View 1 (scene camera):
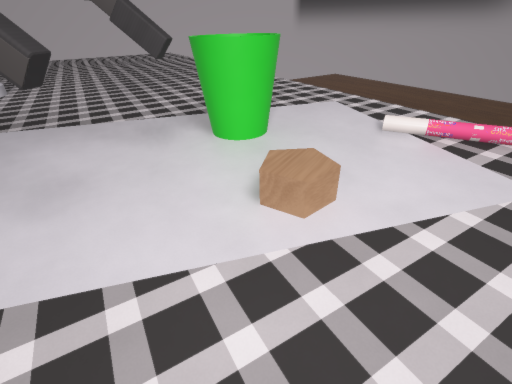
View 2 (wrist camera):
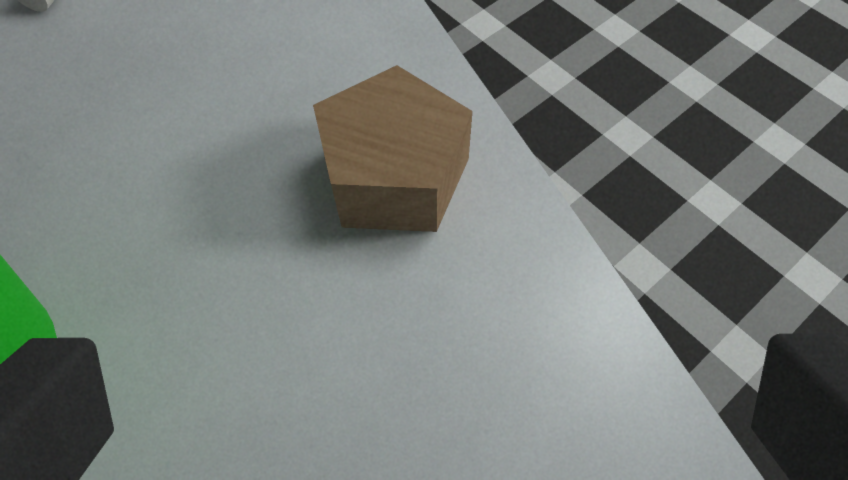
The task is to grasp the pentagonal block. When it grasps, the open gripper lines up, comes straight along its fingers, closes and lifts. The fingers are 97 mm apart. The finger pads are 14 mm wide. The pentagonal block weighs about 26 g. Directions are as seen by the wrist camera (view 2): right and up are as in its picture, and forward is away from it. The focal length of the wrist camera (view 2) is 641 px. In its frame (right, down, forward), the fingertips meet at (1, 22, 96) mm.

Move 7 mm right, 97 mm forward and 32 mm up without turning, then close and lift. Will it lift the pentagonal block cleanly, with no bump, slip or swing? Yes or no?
No

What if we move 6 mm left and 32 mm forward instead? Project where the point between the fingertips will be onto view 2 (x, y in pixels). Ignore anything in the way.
(399, 348)

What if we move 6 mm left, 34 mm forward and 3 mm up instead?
(397, 333)

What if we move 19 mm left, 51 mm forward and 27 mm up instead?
(344, 215)

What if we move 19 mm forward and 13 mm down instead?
(428, 434)

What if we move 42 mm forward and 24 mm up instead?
(428, 227)

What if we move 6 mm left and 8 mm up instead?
(387, 328)

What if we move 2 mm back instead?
(431, 387)

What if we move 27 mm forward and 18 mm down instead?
(429, 445)
